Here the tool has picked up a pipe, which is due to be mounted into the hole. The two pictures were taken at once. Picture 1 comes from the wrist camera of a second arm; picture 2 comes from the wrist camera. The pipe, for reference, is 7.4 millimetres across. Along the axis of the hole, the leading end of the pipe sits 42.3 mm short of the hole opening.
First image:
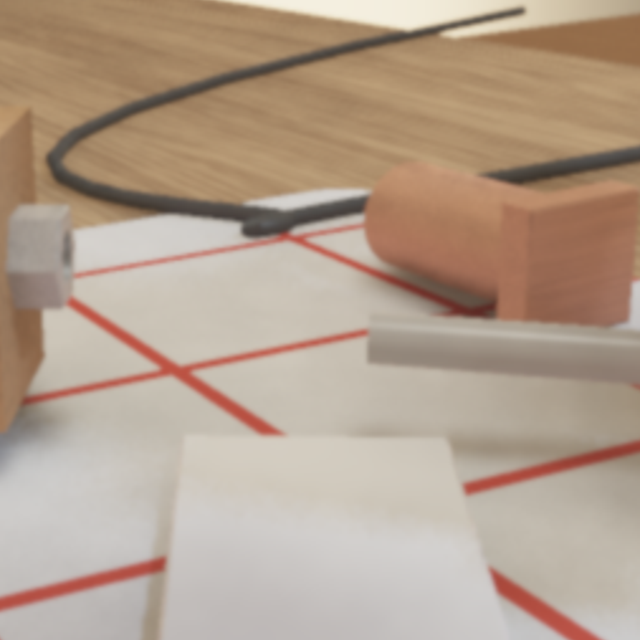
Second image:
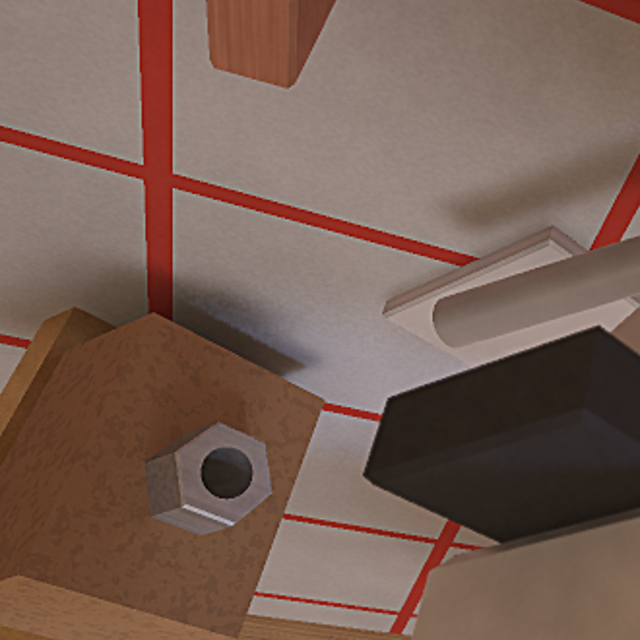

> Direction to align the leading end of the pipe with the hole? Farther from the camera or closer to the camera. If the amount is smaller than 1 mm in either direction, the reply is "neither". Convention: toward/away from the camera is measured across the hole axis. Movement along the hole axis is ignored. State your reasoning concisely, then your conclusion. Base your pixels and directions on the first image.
The first image: tip at (369, 338), hole at (67, 256)
The second image: tip at (452, 322), hole at (227, 472)
Let g be the gap along the axis, d the offset away from the first image's camera, and s the offset downward in the first image
s ≈ 11.3 mm
In the first image it looks 42.4 mm out along the axis: 0.98 g + 0.18 d = 42.4
In the second image it looks -9.9 mm across the axis (down is positive): -0.86 d - 0.52 s = -9.9
Solving: g = 42.4 mm, d = 4.7 mm
=> closer

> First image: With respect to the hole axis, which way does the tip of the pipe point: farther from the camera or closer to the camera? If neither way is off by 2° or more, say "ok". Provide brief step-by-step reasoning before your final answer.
If it were straight, the pipe would be seen about 91° from end-on
It's seen about 87° from end-on
Its back end leans 91 - 87 = 4° closer to the camera, so its tip points farther from the camera
=> farther
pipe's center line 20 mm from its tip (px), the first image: (520, 348)
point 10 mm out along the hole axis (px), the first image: (136, 256)
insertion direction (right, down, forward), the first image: [-0.97, -0.01, 0.23]
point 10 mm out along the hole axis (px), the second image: (272, 457)
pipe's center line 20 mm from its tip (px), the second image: (573, 285)
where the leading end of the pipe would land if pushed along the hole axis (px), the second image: (251, 396)
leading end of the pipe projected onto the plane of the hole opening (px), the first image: (72, 334)

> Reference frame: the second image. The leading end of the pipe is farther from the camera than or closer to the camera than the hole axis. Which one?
farther

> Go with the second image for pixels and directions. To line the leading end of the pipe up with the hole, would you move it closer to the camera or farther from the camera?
closer
